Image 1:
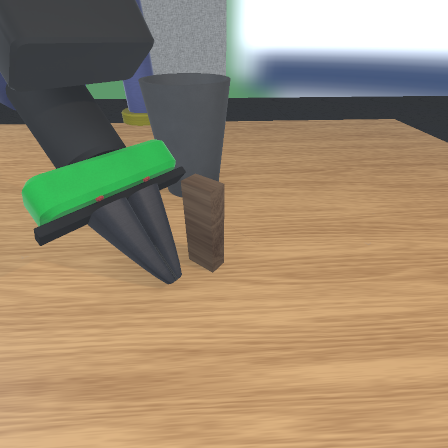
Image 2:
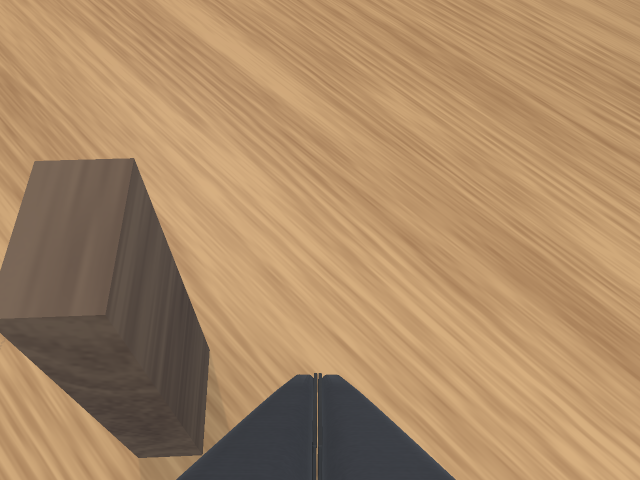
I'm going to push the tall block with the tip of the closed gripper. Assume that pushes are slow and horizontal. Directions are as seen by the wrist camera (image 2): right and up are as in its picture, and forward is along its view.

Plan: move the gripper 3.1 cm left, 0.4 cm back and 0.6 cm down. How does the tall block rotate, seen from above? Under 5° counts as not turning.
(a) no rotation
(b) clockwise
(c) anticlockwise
b

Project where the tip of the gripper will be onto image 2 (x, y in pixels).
(175, 422)

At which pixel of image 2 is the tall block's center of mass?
(136, 339)
